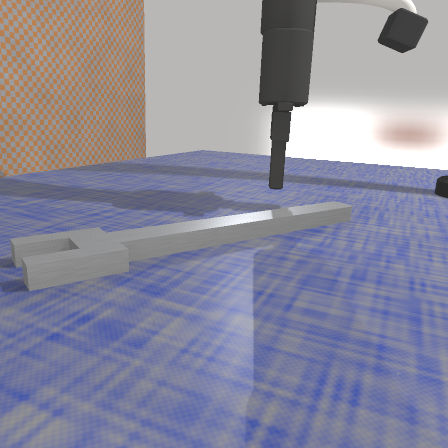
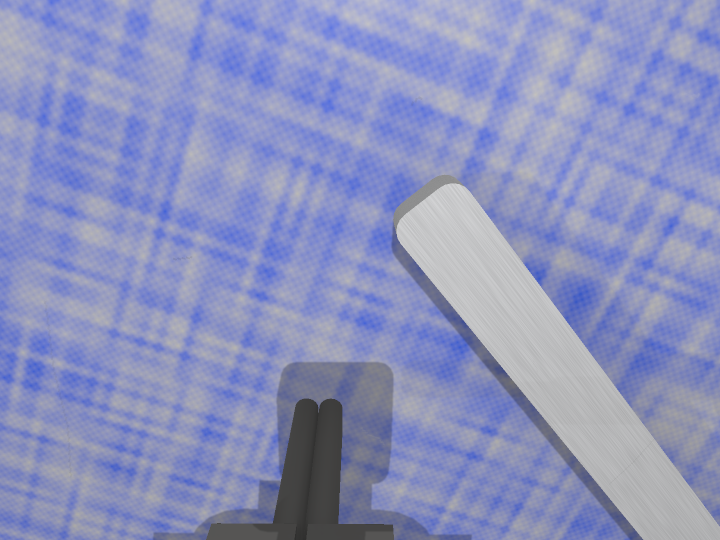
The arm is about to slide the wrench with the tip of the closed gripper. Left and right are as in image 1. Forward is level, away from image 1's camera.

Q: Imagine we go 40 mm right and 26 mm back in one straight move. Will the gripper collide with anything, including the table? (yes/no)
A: no
